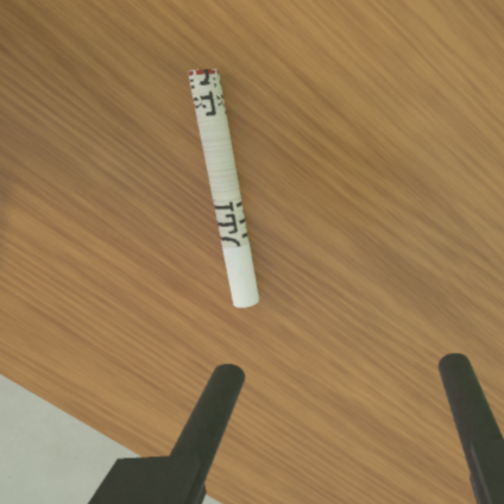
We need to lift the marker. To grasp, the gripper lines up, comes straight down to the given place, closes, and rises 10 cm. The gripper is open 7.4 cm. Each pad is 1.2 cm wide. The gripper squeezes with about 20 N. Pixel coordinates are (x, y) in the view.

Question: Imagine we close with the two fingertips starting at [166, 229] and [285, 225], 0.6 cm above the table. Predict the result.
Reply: It's held firmly, and lifts cleanly.
